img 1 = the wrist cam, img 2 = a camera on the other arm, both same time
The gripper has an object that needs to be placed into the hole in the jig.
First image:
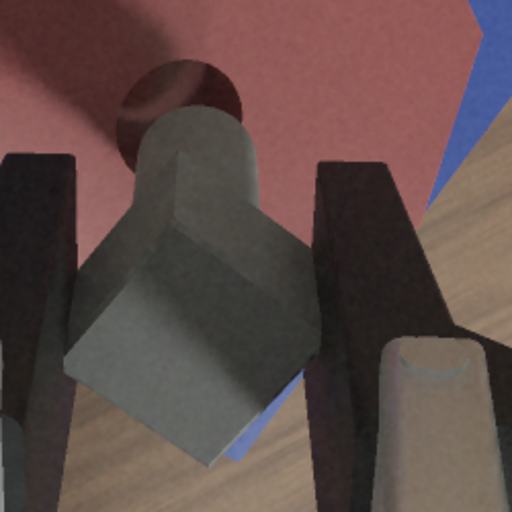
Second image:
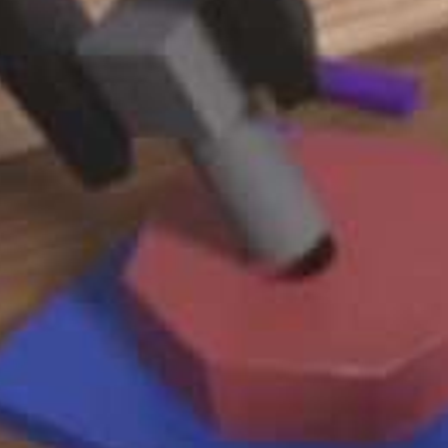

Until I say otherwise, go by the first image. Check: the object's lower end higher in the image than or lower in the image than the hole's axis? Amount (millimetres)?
lower, 2.4 mm
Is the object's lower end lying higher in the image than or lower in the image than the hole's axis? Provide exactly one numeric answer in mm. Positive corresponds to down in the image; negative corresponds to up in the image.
2.4
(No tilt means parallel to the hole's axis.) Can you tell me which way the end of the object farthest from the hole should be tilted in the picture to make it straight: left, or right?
Right
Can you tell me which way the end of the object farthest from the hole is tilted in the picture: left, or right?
Left
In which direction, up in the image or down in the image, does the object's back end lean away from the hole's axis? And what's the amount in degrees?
0°
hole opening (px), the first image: (180, 124)
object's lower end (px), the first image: (197, 162)
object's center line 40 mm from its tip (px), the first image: (192, 342)
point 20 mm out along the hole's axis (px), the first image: (248, 191)
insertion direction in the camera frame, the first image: [-0.36, -0.44, 0.83]
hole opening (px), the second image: (287, 252)
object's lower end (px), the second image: (286, 233)
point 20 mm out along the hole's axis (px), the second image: (277, 141)
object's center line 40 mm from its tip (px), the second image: (155, 18)
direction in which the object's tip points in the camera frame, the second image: [0.37, 0.68, 0.63]
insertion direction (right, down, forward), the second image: [0.02, 0.78, 0.63]
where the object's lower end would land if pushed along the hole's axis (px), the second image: (288, 262)
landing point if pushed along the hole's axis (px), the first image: (180, 145)
